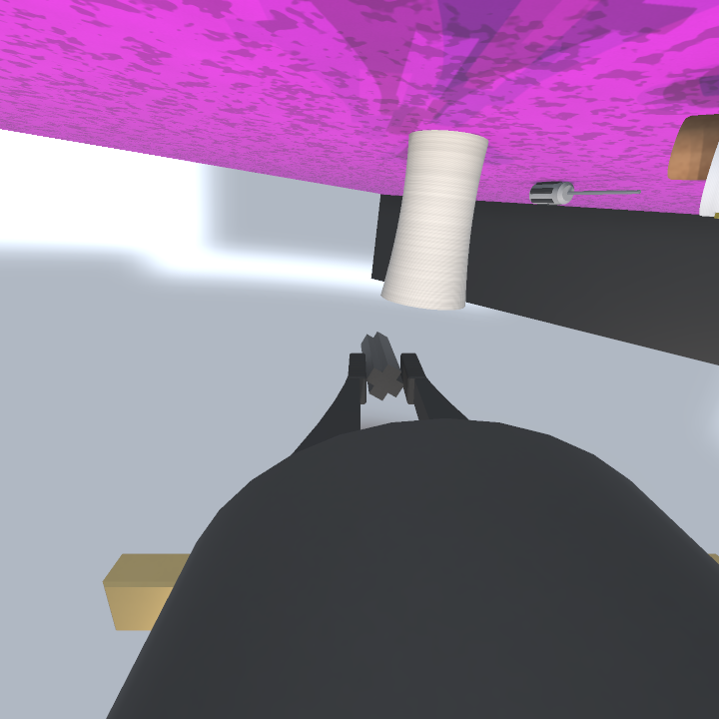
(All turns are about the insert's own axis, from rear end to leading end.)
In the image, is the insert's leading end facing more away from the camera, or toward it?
Away
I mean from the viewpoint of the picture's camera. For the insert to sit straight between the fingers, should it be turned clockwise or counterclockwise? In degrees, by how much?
Counterclockwise, 31°
